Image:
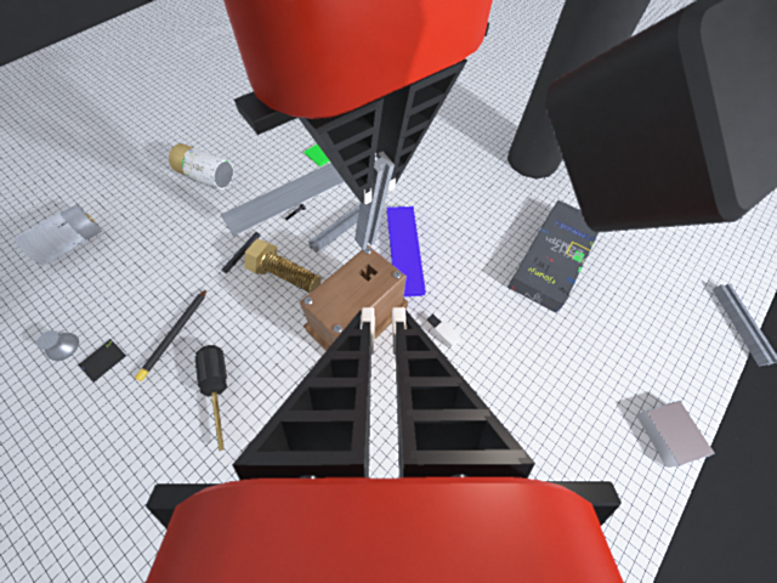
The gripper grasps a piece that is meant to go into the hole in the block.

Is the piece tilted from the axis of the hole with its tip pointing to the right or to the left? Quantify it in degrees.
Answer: left, 8 degrees

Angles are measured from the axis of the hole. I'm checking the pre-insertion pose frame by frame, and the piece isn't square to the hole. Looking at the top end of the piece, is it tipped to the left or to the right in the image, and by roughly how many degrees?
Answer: To the right, about 8°

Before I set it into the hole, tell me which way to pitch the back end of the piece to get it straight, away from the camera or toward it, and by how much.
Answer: Away from the camera by 4°

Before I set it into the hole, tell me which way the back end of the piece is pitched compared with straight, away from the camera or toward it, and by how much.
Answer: Toward the camera by 4°

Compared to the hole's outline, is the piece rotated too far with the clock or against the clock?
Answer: with
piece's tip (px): (364, 241)
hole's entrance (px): (368, 272)
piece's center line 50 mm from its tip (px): (373, 197)
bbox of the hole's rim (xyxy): [358, 264, 377, 281]
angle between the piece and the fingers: 9 degrees
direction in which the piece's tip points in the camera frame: [-0.15, 0.41, 0.90]
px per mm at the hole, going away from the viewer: 1.0
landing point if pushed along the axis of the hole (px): (366, 271)
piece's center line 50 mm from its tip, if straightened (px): (361, 193)
